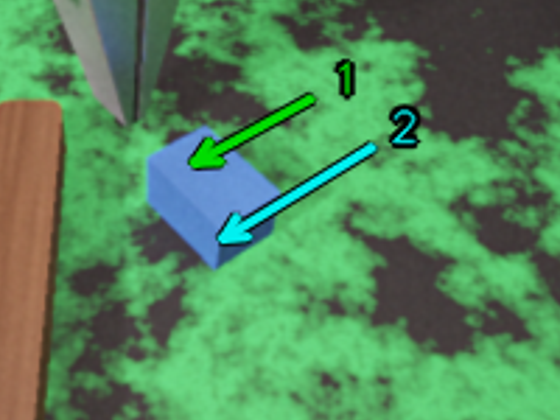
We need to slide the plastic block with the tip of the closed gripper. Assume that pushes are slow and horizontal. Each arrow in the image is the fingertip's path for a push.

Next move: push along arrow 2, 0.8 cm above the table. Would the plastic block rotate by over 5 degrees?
Yes.
